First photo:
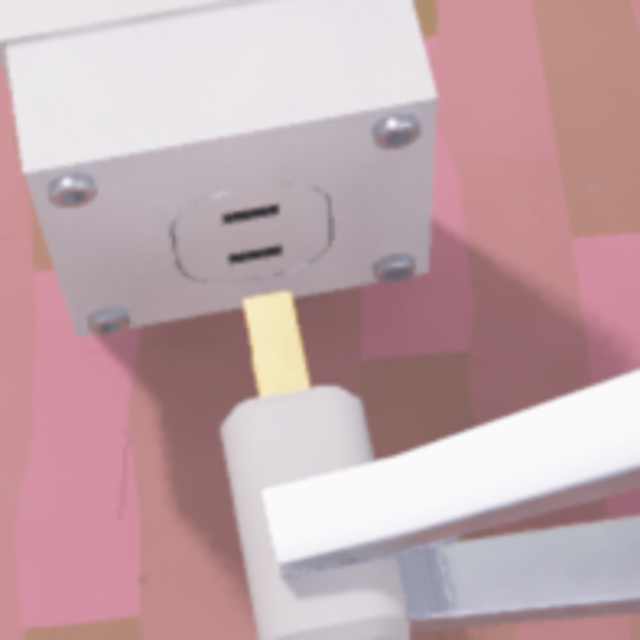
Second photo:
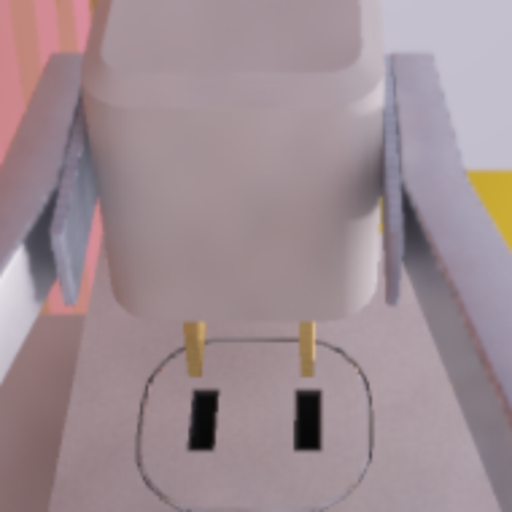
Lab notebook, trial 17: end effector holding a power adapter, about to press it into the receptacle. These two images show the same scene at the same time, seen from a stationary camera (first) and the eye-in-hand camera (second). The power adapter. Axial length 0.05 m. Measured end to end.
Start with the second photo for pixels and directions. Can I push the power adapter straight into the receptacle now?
Yes. It's lined up and straight, so push it straight in.
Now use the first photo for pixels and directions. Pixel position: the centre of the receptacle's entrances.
(253, 235)
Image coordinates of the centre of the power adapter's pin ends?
(268, 314)
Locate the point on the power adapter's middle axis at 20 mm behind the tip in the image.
(295, 448)
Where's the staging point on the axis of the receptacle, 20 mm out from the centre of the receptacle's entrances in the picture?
(278, 362)
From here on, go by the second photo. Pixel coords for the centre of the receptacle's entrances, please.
(255, 420)
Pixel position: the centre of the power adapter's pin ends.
(252, 355)
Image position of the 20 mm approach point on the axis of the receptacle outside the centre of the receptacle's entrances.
(250, 315)
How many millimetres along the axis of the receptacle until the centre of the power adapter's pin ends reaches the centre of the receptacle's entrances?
12.7 mm
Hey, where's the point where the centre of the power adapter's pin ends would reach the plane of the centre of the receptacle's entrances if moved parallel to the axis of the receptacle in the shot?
(255, 419)
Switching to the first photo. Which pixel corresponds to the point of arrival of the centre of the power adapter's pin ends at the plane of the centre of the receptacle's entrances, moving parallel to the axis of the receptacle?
(252, 235)
